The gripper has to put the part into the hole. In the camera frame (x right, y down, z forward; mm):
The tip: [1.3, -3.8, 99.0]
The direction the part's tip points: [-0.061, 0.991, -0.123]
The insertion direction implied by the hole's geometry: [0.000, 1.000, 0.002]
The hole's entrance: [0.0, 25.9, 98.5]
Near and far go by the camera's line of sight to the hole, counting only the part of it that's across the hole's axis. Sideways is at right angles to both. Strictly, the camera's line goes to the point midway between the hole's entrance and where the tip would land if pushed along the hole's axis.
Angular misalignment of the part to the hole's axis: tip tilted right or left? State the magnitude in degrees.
left, 3°
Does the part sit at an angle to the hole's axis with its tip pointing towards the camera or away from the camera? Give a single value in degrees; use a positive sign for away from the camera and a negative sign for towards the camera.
-7
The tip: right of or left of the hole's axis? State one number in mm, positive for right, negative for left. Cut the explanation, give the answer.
1.3
